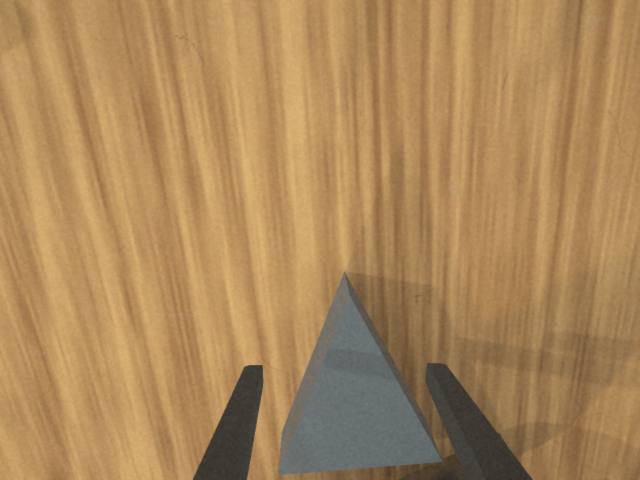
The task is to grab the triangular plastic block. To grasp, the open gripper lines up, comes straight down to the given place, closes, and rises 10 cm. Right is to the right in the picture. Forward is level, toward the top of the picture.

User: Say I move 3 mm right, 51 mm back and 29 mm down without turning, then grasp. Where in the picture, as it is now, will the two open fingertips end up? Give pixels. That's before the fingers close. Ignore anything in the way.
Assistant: (285, 435) and (403, 434)

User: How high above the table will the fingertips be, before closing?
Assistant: 5 mm

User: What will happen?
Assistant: A finger hits the triangular plastic block on the way in.
